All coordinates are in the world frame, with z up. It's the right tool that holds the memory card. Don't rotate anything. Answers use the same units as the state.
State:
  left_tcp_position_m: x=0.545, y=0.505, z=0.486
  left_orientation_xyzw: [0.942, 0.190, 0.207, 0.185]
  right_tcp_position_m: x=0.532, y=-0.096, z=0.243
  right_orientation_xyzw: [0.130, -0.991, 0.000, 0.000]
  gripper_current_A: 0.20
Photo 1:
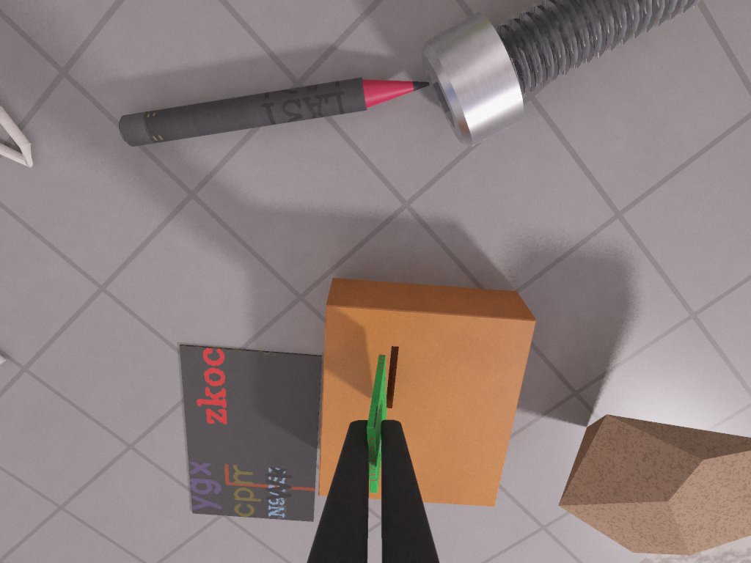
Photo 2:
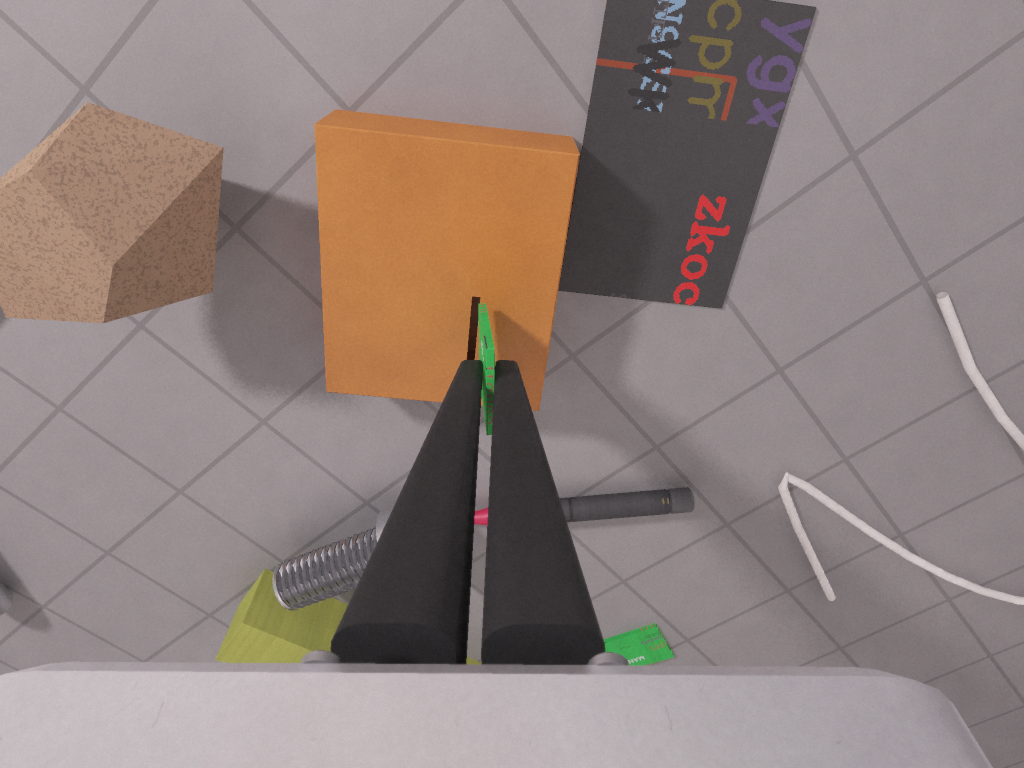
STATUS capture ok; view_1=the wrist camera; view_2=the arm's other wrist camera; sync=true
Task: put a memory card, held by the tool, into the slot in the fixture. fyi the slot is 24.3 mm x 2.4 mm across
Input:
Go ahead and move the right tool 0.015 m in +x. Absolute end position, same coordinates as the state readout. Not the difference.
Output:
x=0.547, y=-0.096, z=0.243

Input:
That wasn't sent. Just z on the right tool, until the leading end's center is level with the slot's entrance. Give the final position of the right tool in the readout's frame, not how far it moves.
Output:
x=0.532, y=-0.096, z=0.239
